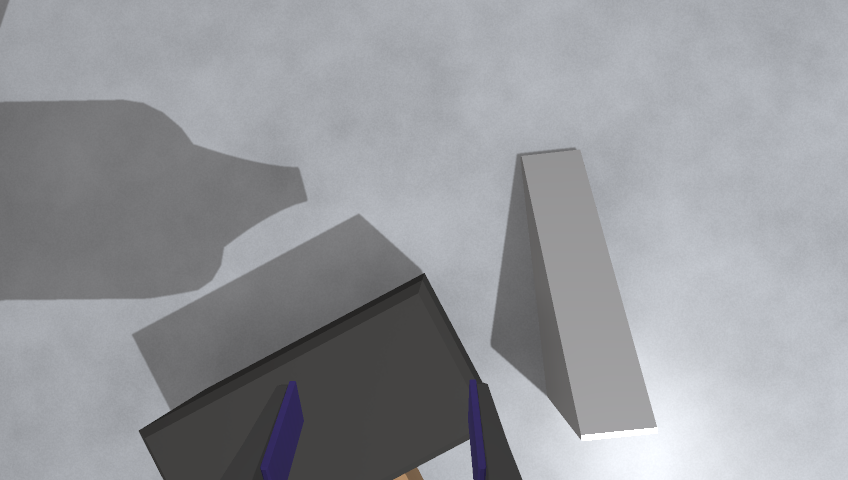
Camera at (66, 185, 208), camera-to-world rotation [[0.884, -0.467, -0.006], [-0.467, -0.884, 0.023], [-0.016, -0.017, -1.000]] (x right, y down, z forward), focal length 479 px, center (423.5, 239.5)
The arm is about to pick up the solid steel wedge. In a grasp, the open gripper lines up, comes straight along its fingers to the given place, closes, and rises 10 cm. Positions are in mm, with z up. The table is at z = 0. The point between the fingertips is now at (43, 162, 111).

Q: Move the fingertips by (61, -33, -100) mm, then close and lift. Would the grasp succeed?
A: Yes

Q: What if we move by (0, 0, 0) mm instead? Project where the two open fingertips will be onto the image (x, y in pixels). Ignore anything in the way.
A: (301, 402) and (469, 401)

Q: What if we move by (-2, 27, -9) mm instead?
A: (247, 284) and (399, 282)

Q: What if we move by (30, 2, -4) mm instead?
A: (426, 321) and (588, 319)

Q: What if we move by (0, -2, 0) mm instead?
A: (303, 407) and (472, 406)
